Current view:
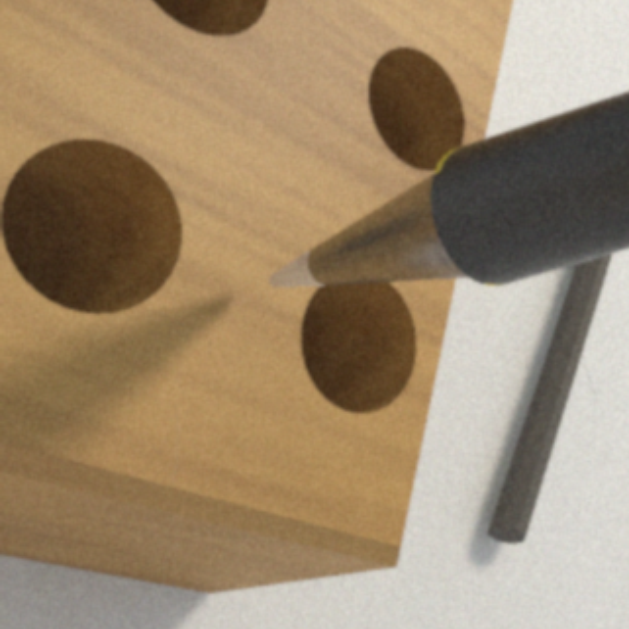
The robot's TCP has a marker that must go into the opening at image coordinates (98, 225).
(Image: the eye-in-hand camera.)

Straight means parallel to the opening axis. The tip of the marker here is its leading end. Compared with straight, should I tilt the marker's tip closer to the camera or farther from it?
Farther from the camera.
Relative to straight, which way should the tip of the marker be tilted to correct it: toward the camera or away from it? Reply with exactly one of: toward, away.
away
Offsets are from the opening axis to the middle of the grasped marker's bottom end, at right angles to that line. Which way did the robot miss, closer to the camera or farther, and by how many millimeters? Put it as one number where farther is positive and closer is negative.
+15.4 mm
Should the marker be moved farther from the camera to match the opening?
No
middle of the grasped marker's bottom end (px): (274, 280)
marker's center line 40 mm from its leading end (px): (558, 192)
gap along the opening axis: 3.7 mm
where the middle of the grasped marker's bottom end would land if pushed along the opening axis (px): (251, 286)
